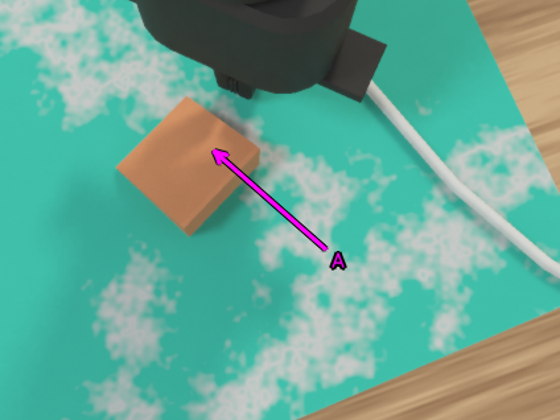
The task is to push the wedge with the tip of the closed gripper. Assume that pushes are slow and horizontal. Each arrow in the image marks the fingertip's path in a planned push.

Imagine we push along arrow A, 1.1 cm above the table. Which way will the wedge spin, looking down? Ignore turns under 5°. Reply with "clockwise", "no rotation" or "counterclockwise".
counterclockwise
